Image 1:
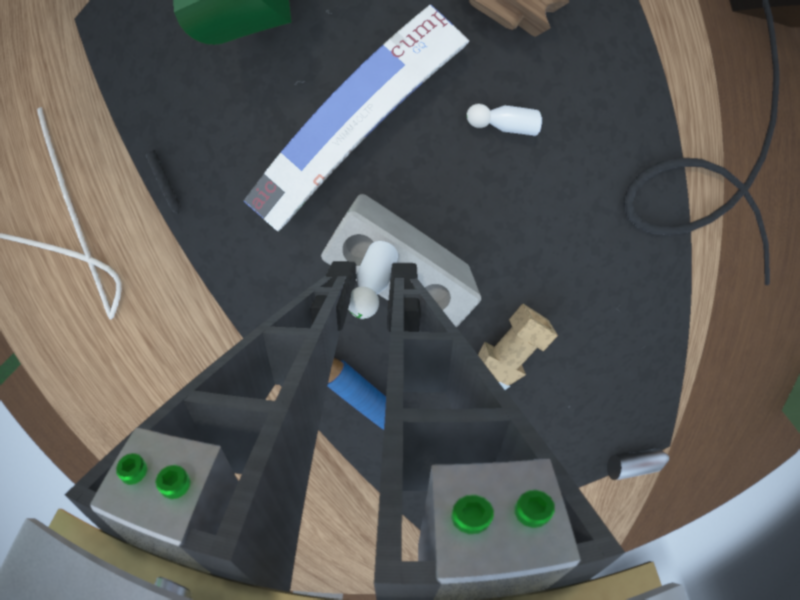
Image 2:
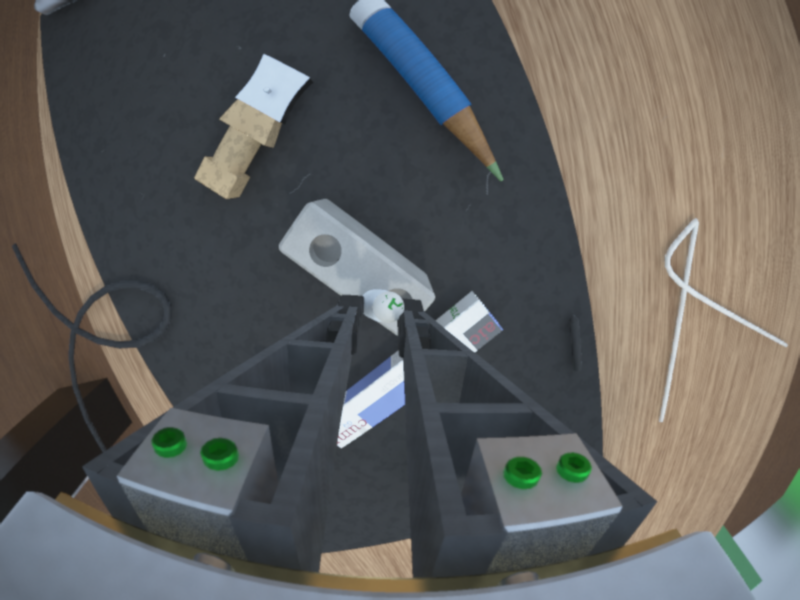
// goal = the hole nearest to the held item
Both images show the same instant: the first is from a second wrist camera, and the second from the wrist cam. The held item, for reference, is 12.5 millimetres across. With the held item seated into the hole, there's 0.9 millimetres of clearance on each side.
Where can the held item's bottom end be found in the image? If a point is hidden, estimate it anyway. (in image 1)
(383, 252)

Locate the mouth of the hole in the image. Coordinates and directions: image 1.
(359, 250)

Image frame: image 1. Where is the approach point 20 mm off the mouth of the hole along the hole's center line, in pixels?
(352, 270)

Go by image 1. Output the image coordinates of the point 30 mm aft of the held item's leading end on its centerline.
(361, 306)

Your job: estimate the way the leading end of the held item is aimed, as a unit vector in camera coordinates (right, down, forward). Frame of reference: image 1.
[0.22, -0.71, 0.67]

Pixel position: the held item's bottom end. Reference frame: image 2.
(374, 303)

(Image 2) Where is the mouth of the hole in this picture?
(397, 303)

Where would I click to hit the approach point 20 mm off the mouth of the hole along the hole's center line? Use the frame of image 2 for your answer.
(398, 320)

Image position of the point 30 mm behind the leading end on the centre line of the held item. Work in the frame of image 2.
(389, 307)

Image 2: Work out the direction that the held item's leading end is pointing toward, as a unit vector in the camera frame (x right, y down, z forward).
[-0.25, -0.03, 0.97]

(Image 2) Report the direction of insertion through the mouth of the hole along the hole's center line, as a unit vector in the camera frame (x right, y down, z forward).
[-0.03, -0.32, 0.95]

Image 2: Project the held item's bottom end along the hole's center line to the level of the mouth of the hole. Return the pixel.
(374, 302)

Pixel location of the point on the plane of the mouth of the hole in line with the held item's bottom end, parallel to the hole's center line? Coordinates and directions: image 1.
(383, 250)

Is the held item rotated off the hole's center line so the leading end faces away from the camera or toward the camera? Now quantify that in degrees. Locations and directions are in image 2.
away, 18°

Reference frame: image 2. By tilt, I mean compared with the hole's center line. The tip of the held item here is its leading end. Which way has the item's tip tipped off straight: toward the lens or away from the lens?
Away from the lens, by 18°.

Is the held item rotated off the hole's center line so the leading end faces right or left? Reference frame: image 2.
left

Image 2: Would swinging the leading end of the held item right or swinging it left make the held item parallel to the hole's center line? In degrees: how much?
right, 12°
